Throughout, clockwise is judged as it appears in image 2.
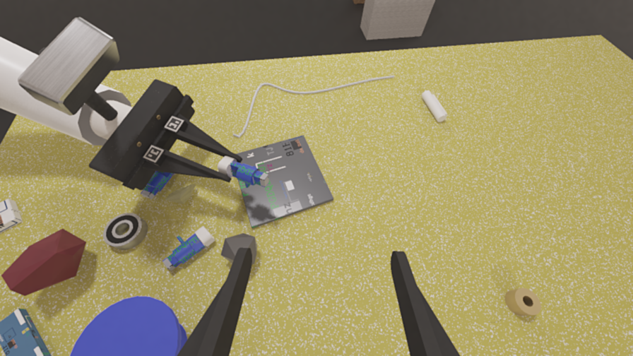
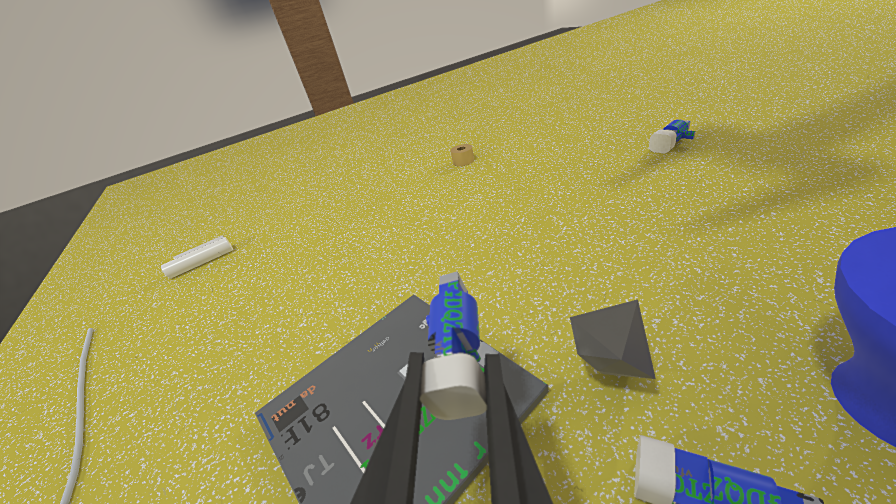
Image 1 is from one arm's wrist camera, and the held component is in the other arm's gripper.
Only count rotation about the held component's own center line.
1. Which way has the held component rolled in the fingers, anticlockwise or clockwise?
anticlockwise

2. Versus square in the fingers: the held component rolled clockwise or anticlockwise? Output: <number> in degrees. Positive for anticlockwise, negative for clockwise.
21
